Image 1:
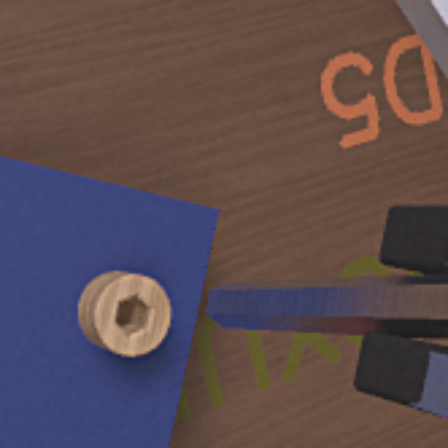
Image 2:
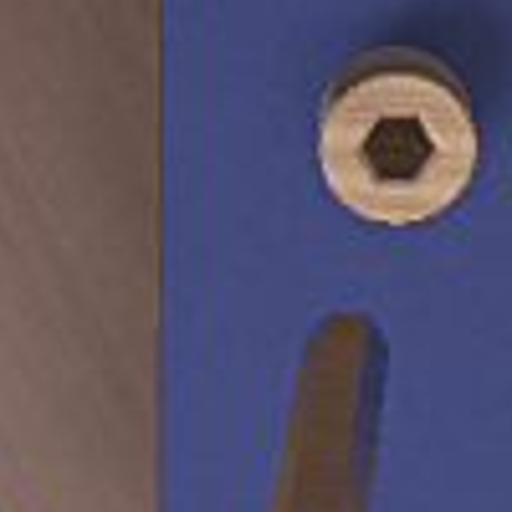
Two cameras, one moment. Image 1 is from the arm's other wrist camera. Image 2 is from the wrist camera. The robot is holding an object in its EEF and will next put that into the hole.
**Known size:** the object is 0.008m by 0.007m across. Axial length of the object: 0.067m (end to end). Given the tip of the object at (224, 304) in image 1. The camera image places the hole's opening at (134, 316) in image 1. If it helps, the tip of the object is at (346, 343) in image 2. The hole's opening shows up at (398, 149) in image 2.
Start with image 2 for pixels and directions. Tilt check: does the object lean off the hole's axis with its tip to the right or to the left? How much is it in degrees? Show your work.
Tip at (346, 343)
20 mm back along its center line: (329, 450)
If it were straight, that would be at (351, 438)
The difference has a component of 23.2 px to the left
At about 11.84 px/mm, that's 23.2 / 11.84 = 2.0 mm
Its rear end leans asin(2.0 / 20) = 6° that way, so its tip points to the right
=> 6° right

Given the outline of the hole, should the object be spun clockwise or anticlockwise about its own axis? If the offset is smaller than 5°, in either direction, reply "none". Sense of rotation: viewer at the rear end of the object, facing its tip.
none

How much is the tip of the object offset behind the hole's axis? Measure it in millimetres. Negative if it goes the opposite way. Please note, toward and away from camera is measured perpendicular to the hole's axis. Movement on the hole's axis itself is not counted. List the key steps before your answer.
Image 2: tip at (346, 343), hole at (398, 149)
Image 1: tip at (224, 304), hole at (134, 316)
Let g be the gap along the axis, d the offset away from image 2's camera, and s the offset to the right in image 2
s ≈ -6.9 mm
In image 2 it looks 17.0 mm out along the axis: 0.31 g + 0.95 d + 0.04 s = 17.0
In image 1 it looks 14.3 mm out along the axis: 0.42 g - 0.89 d + 0.19 s = 14.3
Solving: g = 44.8 mm, d = 3.6 mm
=> 3.6

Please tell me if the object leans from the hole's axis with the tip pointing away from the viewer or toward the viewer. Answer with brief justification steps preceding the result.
If it were straight, the object would be seen about 23° from end-on
It's seen about 27° from end-on
Its rear end leans 27 - 23 = 4° away from the viewer, so its tip points toward the viewer
=> toward

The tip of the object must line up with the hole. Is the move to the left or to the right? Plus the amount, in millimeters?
6.9 mm right
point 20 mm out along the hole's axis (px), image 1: (176, 327)
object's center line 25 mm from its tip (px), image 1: (298, 305)
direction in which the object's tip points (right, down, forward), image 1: [-0.32, 0.00, 0.95]
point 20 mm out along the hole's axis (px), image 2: (406, 210)
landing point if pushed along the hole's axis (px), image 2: (339, 184)
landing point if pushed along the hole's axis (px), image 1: (122, 282)
